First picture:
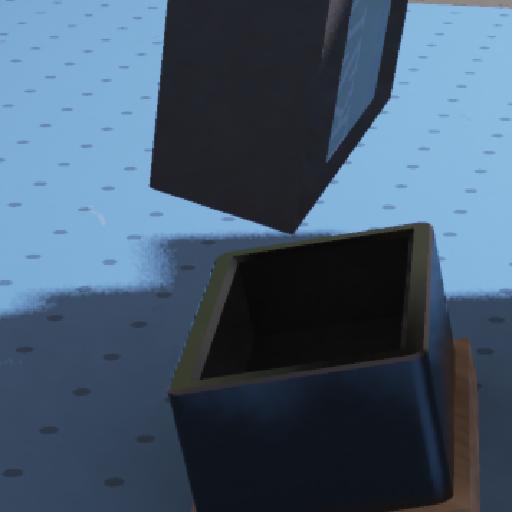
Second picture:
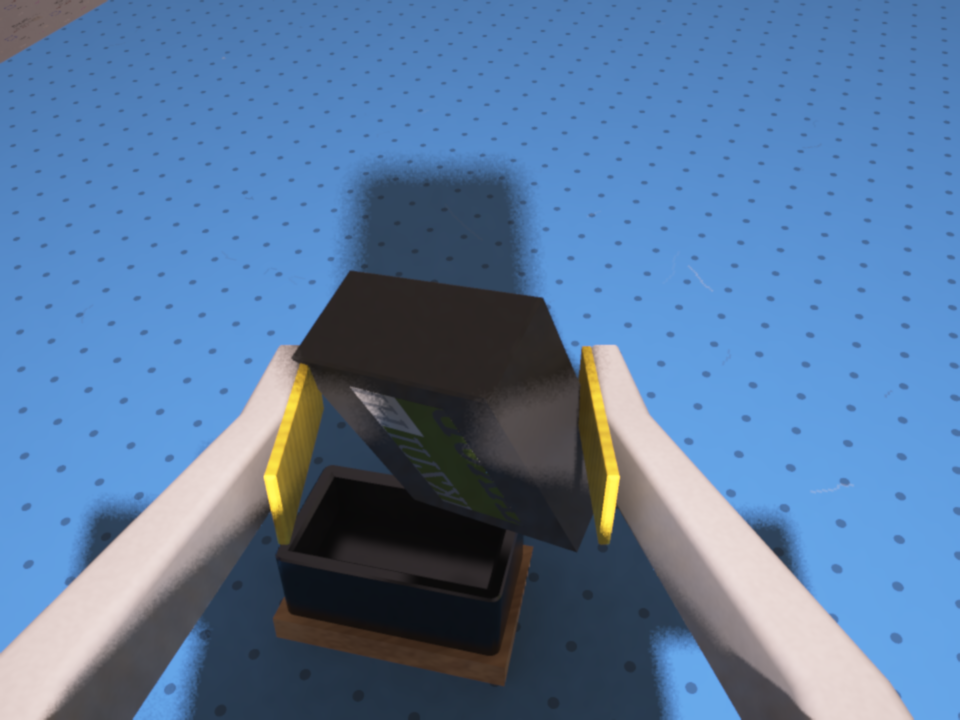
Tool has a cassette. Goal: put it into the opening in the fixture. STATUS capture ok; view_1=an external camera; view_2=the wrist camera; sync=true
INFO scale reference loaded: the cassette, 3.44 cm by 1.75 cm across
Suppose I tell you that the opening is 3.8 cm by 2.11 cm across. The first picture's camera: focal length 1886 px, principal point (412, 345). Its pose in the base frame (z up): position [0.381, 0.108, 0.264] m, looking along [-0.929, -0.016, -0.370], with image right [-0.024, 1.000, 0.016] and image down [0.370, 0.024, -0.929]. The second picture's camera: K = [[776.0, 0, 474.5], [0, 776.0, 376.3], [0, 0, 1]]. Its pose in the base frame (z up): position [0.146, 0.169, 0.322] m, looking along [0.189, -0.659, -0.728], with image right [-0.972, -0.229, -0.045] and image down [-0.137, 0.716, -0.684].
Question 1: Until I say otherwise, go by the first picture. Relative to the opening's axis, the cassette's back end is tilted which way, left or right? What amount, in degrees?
right, 17 degrees
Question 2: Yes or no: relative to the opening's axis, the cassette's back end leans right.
yes
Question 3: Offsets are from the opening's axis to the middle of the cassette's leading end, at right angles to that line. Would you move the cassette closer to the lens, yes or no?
Yes
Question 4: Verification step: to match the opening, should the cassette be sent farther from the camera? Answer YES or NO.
NO
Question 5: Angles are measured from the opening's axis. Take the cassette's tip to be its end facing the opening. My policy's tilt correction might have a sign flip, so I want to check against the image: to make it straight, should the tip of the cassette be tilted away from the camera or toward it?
The tip should be tilted toward the camera.
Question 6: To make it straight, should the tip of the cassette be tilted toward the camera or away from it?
The tip should be tilted 19° toward the camera.
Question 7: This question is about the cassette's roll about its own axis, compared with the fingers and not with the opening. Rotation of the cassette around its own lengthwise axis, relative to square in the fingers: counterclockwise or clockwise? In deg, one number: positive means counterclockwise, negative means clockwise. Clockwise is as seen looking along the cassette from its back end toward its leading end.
-27
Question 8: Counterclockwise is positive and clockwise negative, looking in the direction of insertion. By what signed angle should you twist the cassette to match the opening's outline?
+17°
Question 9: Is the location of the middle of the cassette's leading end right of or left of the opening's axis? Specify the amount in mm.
left, 0.4 mm
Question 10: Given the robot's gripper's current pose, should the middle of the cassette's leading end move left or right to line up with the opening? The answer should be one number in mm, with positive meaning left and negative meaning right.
-0.4
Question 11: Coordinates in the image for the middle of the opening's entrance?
(310, 298)
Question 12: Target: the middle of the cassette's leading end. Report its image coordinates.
(275, 143)
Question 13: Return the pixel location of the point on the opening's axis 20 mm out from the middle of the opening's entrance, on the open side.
(275, 126)
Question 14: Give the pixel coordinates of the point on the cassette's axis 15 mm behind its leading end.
(291, 32)
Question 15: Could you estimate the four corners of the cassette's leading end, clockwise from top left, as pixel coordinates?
(262, 63), (385, 101), (290, 234), (153, 189)
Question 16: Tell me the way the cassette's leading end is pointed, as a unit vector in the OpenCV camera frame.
[-0.17, 0.78, 0.60]
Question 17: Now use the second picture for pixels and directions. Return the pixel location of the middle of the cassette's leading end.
(511, 483)
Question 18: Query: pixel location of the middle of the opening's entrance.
(404, 525)
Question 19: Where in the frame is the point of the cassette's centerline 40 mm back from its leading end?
(427, 355)
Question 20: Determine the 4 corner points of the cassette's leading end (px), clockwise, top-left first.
(456, 427), (611, 467), (576, 550), (418, 499)
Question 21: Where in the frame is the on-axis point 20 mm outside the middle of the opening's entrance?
(398, 449)
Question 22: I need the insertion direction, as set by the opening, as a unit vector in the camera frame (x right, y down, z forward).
[0.00, 0.80, 0.59]
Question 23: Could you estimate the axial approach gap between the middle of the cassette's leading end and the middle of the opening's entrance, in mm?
12.8 mm
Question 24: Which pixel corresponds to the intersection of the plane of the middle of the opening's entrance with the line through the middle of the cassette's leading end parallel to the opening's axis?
(509, 531)
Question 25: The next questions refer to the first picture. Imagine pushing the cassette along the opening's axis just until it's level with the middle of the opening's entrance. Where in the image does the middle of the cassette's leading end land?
(296, 244)
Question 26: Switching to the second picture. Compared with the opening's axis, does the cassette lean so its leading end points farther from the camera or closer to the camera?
farther
